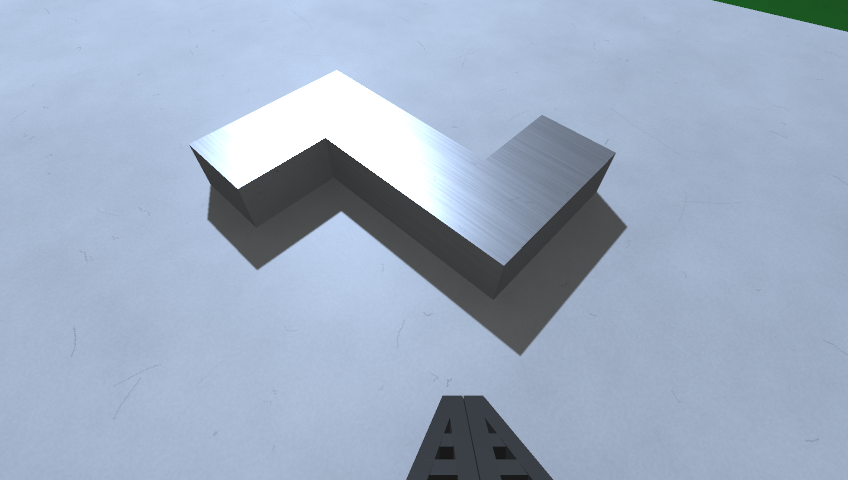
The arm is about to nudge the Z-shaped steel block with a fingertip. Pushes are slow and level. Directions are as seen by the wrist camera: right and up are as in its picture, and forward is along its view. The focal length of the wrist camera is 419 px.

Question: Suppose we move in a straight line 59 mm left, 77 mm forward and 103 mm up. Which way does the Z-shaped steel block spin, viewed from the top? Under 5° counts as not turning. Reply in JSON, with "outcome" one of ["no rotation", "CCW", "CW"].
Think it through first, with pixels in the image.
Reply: The push goes from (461, 426) to (295, 79).
In the image, it goes mostly up.
The center of mass is at (404, 169). Projected to the push's height, it's at (404, 162).
The push's line passes left of the center of mass.
Pushing up, left of the center of mass, turns it clockwise.
Answer: {"outcome": "CW"}
